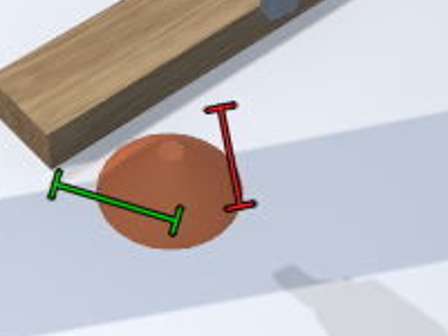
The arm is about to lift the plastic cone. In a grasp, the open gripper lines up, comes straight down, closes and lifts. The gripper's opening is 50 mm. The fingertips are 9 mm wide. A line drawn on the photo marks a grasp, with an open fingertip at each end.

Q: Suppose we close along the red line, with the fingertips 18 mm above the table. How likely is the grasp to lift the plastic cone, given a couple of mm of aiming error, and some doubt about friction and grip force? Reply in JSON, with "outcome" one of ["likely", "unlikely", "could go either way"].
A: {"outcome": "unlikely"}
